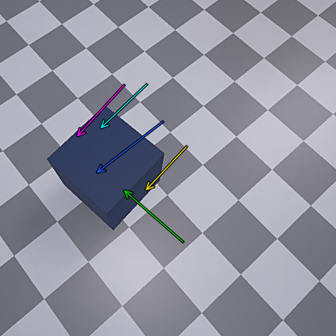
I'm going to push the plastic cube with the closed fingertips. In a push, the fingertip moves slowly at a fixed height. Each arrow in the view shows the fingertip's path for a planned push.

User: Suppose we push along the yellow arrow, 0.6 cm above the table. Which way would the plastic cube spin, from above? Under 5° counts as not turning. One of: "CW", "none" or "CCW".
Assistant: CW
